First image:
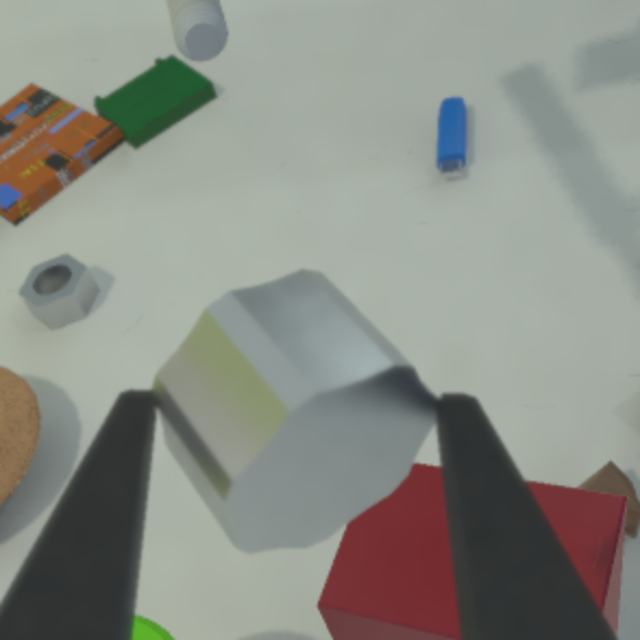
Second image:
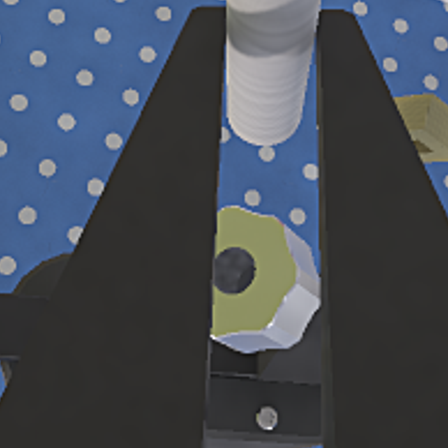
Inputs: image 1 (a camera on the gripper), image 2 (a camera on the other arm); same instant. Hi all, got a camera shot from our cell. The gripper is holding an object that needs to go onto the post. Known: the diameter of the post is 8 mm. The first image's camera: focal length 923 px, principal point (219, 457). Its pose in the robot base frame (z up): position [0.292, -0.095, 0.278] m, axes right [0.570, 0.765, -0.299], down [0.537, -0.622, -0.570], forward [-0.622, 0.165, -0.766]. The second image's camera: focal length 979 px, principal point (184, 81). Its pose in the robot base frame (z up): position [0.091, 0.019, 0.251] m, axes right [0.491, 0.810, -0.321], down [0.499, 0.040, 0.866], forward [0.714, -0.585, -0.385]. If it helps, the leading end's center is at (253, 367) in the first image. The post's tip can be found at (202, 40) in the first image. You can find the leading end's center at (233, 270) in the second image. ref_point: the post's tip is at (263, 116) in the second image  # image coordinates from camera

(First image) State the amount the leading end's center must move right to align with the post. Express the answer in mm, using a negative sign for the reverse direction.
2.9
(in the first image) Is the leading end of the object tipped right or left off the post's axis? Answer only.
Left
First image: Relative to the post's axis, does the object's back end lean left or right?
Right
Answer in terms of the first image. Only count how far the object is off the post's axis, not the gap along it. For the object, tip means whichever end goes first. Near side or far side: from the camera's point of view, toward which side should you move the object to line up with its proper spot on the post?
Far side
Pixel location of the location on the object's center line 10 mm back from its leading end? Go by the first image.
(307, 433)
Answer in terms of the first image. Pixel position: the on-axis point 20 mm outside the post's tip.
(220, 114)
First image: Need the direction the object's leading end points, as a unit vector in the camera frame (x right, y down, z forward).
[-0.49, -0.67, 0.56]
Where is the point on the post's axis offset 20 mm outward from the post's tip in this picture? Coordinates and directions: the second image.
(258, 175)
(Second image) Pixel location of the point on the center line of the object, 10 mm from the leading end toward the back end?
(253, 283)
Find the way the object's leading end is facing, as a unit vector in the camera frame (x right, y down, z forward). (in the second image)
[-0.40, -0.40, -0.82]
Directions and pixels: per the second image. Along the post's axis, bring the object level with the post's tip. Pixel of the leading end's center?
(234, 124)
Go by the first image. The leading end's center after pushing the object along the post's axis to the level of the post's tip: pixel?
(180, 35)
